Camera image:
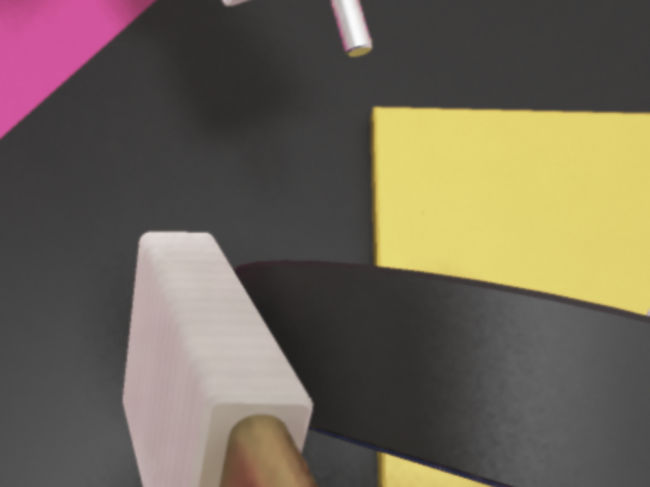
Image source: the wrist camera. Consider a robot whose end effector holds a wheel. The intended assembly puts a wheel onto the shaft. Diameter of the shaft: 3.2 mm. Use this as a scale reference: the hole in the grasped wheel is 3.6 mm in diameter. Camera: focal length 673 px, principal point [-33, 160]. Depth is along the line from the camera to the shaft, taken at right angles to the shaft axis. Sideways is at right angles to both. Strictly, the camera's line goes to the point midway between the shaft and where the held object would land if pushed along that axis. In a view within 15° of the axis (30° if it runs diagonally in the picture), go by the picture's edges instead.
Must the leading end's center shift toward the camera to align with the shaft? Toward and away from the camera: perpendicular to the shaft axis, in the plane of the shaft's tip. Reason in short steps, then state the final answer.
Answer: Leading end at [463, 329], shaft at [359, 51]
Gap along the axis ≈ 36.1 mm
Pushed straight on, it lands at [376, 39]
Its miss has a component of 6.8 px toward the camera
Scale that way ≈ 2.86 px/mm
Offset = 6.8 / 2.86 = 2.4 mm
=> no
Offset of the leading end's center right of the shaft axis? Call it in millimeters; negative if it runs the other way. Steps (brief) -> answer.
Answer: Leading end at [463, 329], shaft at [359, 51]
Gap along the axis ≈ 36.1 mm
Pushed straight on, it lands at [376, 39]
Its miss has a component of 19.4 px right
Scale that way ≈ 9.05 px/mm
Offset = 19.4 / 9.05 = 2.1 mm
=> 2.1
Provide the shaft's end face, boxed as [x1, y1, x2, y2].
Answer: [346, 46, 373, 57]
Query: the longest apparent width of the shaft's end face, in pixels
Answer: 28 px
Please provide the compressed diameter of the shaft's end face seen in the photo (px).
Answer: 9 px
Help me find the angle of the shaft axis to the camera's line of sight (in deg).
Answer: 68°
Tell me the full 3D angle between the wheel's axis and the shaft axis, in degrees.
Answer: 22°
